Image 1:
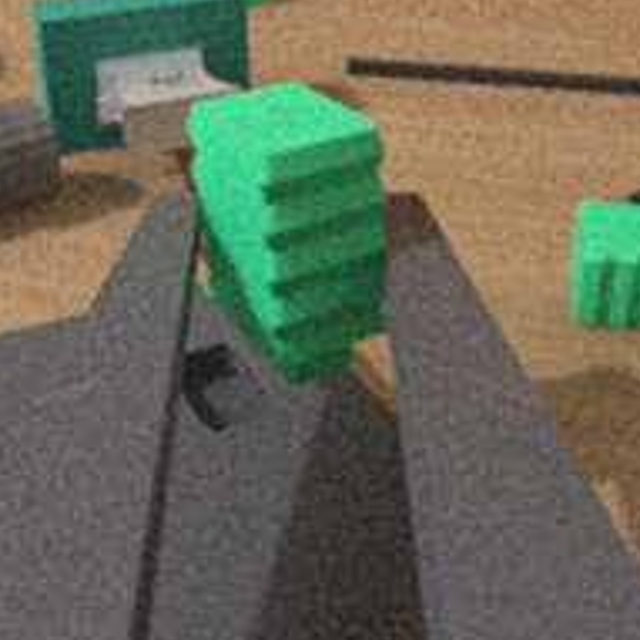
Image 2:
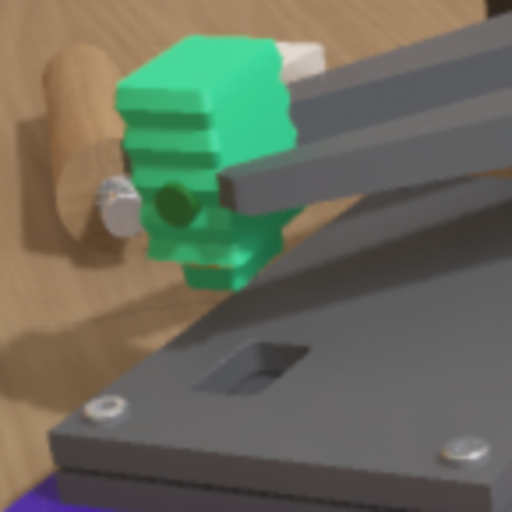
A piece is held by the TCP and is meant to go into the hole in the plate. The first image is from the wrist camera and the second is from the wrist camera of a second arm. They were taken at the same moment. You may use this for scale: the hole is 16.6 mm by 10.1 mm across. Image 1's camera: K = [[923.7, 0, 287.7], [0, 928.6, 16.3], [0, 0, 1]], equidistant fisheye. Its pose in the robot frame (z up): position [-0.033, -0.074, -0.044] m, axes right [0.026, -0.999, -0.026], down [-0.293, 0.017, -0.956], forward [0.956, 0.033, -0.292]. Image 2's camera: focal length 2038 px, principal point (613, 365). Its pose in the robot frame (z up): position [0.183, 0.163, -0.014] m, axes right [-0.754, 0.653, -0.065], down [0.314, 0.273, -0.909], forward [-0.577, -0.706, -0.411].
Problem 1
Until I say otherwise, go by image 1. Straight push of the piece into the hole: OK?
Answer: Not yet. Tilt the piece's top 4° nearer to the camera, pivoting on its tip. Move the piece 10 mm to the left and 6 mm further from the camera. Then slide it straight in.
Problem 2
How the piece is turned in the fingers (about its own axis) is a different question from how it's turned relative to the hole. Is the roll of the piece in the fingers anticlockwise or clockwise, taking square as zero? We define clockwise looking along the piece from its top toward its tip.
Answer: Anticlockwise
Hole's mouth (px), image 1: (220, 383)
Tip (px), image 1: (295, 348)
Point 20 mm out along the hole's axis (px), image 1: (210, 254)
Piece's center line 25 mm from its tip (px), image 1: (282, 155)
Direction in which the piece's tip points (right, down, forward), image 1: [0.06, 0.97, 0.23]
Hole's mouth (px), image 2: (252, 367)
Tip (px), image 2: (236, 268)
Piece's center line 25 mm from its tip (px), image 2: (203, 96)
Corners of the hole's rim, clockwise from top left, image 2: (187, 389), (250, 339), (315, 345), (254, 396)
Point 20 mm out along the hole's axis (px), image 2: (231, 226)
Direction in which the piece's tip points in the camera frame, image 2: [0.09, 0.88, 0.47]
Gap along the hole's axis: 10 mm
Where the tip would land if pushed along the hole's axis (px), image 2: (246, 335)
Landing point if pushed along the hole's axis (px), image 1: (297, 410)
